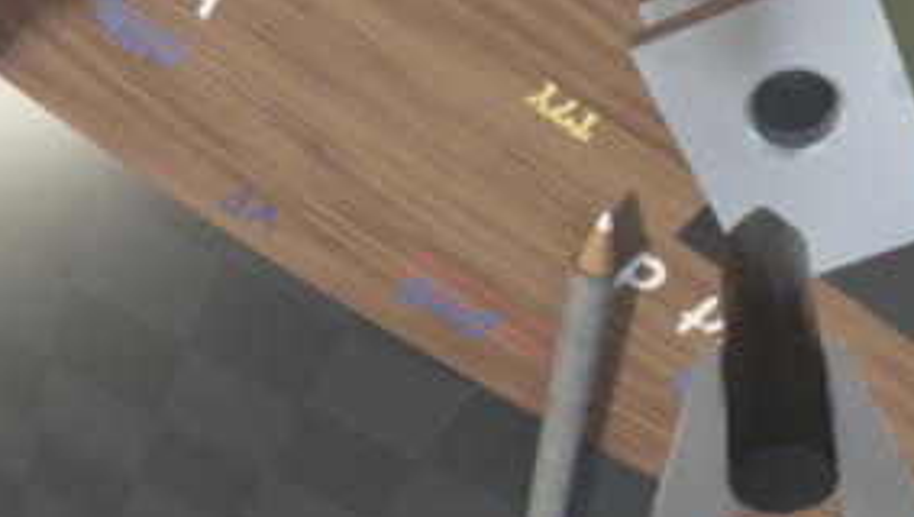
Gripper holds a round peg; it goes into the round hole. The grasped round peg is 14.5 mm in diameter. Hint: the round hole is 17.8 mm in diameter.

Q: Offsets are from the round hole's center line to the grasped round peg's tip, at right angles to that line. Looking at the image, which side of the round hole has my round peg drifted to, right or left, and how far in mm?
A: Left, 8.3 mm

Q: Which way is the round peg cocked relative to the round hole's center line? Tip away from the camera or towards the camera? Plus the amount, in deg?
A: 0 degrees

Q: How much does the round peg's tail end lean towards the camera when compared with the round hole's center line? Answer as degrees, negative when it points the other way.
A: 0

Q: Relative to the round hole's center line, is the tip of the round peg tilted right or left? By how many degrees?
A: 0 degrees

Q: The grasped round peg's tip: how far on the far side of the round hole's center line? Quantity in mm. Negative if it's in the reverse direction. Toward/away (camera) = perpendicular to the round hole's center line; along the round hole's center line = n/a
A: +3.3

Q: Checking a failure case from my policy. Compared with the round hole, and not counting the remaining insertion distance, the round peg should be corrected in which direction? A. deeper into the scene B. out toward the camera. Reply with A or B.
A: B

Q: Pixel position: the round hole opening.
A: [795, 113]

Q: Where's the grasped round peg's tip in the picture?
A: [760, 220]

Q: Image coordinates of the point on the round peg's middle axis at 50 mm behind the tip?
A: [781, 444]

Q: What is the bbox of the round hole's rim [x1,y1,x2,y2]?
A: [749, 73, 841, 152]

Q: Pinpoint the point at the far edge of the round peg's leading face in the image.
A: [762, 234]

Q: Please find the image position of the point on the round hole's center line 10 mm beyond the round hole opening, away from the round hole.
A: [799, 141]

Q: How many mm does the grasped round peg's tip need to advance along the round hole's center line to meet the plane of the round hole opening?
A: 28.5 mm

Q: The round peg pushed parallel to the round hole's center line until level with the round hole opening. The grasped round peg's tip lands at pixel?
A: [754, 133]
